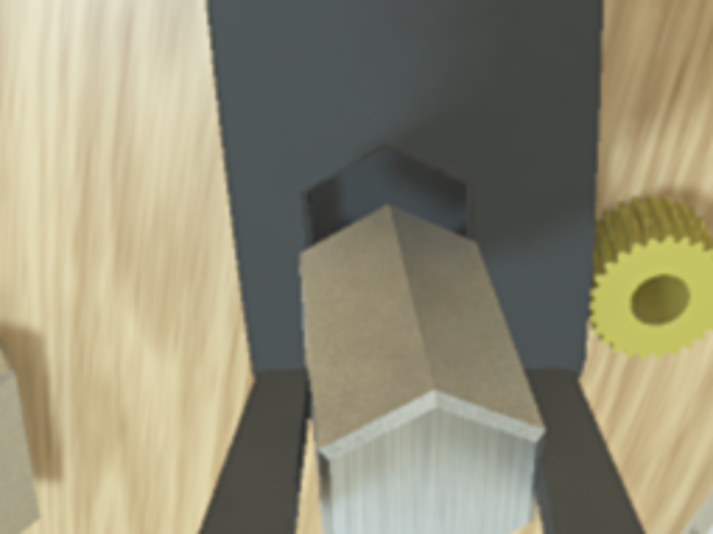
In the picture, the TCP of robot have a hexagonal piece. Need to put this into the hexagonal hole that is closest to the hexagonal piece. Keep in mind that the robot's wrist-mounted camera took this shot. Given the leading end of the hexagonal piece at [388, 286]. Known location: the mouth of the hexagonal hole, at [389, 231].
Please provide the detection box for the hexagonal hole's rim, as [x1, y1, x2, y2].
[307, 154, 469, 302]
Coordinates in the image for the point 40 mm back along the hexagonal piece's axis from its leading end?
[428, 470]
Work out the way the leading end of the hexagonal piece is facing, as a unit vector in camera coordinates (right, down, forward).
[-0.12, -0.37, 0.92]
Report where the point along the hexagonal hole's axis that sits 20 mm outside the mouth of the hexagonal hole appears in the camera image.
[389, 299]
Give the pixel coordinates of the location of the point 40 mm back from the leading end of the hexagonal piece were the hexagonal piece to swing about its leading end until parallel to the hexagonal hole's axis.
[388, 475]
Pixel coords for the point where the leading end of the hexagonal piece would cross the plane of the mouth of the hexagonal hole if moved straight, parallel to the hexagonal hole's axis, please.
[388, 210]
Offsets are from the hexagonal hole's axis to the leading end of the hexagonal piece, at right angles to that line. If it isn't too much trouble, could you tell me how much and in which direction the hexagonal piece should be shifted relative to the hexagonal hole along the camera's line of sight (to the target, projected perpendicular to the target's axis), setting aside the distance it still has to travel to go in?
4.2 mm away from the camera
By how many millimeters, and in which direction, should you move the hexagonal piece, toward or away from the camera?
4.2 mm away from the camera
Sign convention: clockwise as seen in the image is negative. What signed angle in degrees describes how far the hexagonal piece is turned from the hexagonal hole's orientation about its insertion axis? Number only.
-2
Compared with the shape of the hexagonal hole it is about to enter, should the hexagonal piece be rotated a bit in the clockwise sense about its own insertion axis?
No
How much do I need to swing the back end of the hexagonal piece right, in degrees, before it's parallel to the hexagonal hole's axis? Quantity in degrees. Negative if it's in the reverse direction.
-7
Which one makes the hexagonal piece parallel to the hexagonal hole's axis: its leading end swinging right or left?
right
